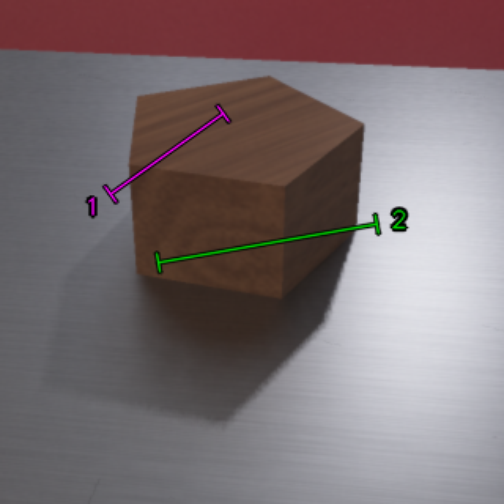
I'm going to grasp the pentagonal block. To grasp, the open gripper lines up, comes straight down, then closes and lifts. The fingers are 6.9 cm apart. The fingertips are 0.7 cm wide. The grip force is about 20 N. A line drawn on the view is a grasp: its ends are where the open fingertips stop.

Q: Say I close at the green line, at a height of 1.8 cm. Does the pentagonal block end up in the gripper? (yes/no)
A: no
